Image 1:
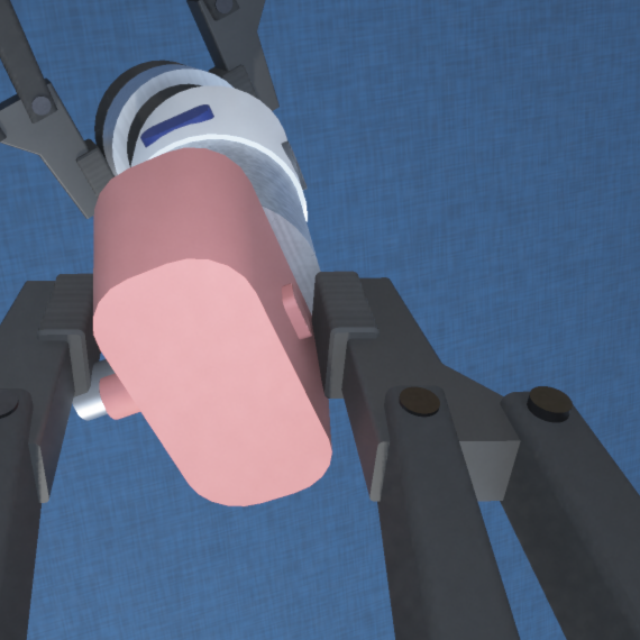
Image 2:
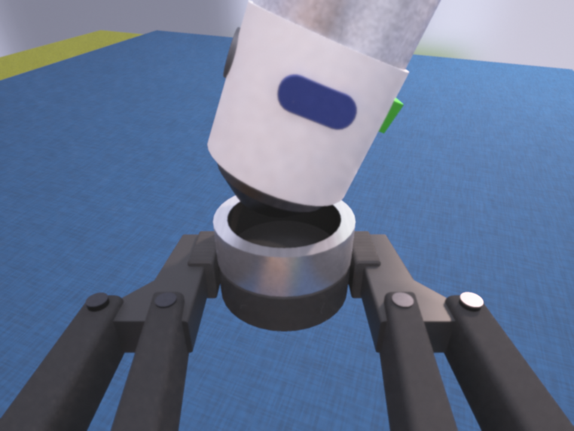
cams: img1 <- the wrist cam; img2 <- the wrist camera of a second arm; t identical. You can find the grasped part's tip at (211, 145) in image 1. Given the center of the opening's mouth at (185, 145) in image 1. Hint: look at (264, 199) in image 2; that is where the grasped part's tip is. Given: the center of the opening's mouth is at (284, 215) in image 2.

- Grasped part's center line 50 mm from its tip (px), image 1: (214, 244)
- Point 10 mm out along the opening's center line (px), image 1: (198, 153)
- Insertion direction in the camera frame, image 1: [-0.32, -0.33, 0.89]
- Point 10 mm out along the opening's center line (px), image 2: (284, 181)
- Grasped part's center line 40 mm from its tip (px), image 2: (327, 42)
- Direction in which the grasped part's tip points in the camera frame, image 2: [-0.36, 0.80, 0.48]
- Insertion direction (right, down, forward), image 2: [0.00, 0.86, 0.51]
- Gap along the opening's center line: 3.7 mm
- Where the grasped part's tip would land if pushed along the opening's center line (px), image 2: (265, 211)
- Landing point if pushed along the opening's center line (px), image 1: (206, 142)
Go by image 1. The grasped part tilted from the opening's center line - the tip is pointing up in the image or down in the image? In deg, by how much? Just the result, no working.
Up, 9°
